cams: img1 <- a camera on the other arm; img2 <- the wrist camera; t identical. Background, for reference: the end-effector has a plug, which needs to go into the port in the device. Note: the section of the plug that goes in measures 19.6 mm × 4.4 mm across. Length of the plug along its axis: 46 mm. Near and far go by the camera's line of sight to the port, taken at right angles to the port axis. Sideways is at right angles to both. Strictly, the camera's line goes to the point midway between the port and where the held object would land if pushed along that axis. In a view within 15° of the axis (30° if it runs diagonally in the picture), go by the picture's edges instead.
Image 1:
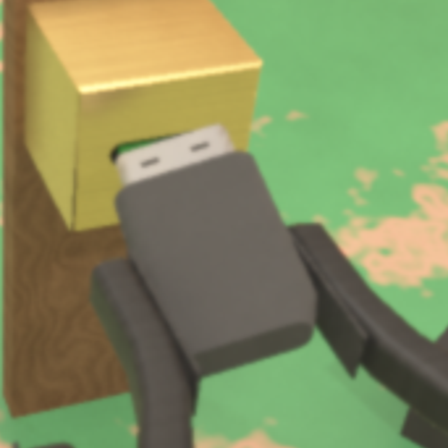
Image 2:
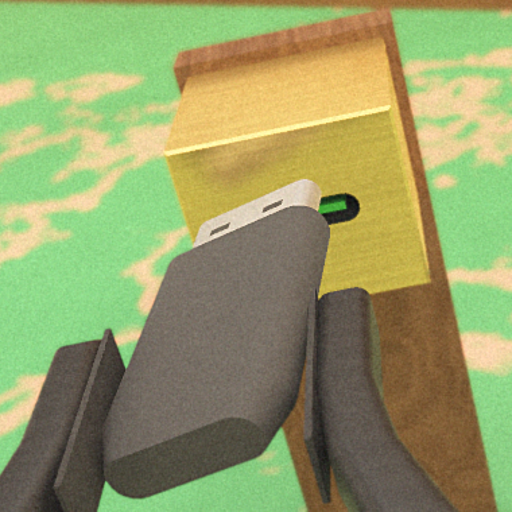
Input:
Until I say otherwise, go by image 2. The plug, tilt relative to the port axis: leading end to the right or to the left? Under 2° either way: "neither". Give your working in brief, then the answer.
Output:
Leading end at (259, 212)
30 mm back along its center line: (215, 356)
If it were straight, that would be at (243, 335)
The difference has a component of 26.4 px to the left
At about 8.63 px/mm, that's 26.4 / 8.63 = 3.1 mm
Its tail end leans asin(3.1 / 30) = 6° that way, so its leading end points to the right
=> Right
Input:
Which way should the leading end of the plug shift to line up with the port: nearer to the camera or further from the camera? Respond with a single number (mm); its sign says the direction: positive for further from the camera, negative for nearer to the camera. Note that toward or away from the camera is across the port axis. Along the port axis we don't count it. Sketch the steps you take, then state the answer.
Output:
Image 2: leading end at (259, 212), port at (294, 217)
Image 1: leading end at (171, 147), port at (161, 147)
Let g be the gap along the axis, d the offset away from image 2's camera, and s the offset to the right in image 2
s ≈ -5.2 mm
In image 2 it looks -0.5 mm out along the axis: 0.48 g + 0.88 d + 0.03 s = -0.5
In image 1 it looks 1.3 mm across the axis (right is positive): -0.77 d + 0.64 s = 1.3
Solving: g = 10.3 mm, d = -6.0 mm
=> 6.0
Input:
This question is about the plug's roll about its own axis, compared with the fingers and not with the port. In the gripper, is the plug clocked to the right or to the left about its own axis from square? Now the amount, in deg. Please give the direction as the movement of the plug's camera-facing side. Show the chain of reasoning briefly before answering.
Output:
Across its leading end, its midline runs from (251, 200) to (268, 223)
Square in the fingers, that would run from (256, 199) to (263, 224)
So it's rolled about 18° to the left
=> Left, 18°
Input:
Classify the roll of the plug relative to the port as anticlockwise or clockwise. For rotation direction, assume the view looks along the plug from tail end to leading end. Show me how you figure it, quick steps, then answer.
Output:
Across its leading end, its midline runs from (251, 200) to (268, 223)
Matched to the port, that would run from (255, 199) to (263, 224)
So it's rolled about 17° anticlockwise
=> Anticlockwise
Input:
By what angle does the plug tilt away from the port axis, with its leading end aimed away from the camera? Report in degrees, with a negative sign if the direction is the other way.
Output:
-7
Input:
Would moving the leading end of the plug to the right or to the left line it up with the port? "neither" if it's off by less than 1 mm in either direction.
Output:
Right
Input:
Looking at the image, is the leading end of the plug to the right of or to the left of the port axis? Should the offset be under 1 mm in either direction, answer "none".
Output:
Left
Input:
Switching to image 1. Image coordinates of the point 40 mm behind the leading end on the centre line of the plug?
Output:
(237, 320)
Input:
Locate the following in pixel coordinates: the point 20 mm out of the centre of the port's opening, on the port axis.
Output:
(205, 213)
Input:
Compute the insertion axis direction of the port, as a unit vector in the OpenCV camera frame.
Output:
[-0.33, -0.62, 0.71]
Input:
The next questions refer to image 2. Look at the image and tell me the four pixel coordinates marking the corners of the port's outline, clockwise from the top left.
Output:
(226, 216), (355, 190), (362, 218), (235, 244)
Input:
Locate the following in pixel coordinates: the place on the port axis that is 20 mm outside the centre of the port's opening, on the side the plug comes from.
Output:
(290, 288)
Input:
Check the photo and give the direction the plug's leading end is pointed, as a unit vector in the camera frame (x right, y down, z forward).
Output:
[0.07, -0.48, 0.87]
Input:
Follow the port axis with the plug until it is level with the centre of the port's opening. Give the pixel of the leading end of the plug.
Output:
(264, 179)
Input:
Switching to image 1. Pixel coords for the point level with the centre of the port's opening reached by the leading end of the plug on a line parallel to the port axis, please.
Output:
(149, 115)
